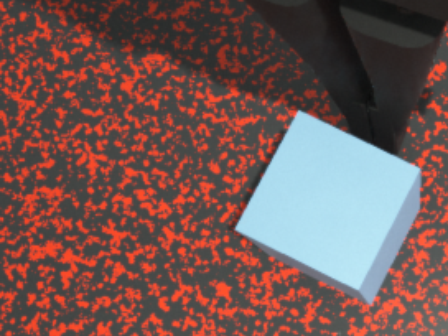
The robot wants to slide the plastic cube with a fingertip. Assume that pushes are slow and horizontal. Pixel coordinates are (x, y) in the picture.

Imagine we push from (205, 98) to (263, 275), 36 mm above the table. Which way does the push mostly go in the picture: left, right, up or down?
down

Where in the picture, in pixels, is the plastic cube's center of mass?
(338, 217)

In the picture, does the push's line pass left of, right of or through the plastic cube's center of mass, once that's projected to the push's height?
Left of it

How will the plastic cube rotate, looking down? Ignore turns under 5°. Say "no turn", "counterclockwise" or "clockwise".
counterclockwise
